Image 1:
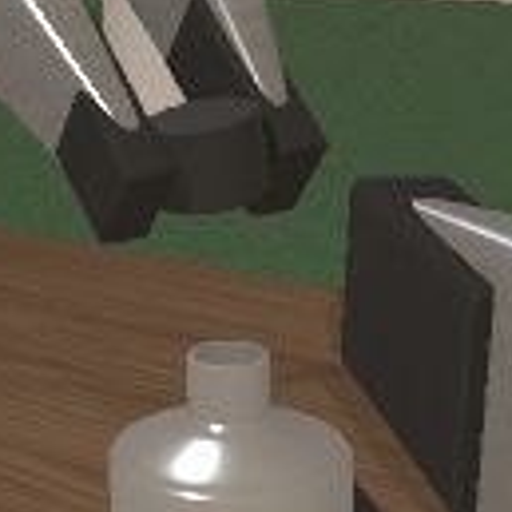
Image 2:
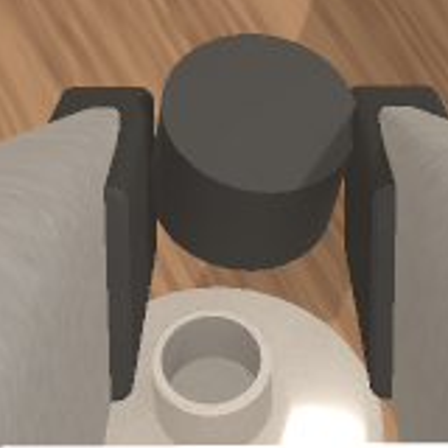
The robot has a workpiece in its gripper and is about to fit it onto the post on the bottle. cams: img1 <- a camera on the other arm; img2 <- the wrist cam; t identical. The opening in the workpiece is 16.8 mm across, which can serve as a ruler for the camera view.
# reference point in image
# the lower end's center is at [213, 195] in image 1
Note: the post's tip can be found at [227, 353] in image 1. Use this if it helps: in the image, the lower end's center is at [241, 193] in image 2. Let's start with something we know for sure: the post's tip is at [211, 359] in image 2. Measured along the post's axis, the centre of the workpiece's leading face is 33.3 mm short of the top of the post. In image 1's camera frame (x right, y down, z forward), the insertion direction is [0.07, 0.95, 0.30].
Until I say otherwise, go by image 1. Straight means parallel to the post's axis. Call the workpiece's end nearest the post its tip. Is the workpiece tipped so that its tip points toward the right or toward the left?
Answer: Its tip points toward the right.

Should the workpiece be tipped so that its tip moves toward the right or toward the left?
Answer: Its tip should move toward the left.

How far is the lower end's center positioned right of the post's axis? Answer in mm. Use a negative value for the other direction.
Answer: -2

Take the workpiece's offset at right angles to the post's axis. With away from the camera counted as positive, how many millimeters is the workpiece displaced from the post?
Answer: -5 mm

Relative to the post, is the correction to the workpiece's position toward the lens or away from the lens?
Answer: Away from the lens

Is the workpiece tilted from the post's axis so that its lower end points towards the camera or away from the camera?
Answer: Away
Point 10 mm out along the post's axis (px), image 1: [226, 305]
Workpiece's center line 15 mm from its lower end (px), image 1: [201, 119]
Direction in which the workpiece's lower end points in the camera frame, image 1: [0.19, 0.92, 0.33]
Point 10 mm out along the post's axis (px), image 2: [209, 320]
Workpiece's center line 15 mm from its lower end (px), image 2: [259, 114]
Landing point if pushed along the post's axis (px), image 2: [243, 338]
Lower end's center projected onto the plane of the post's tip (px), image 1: [216, 362]
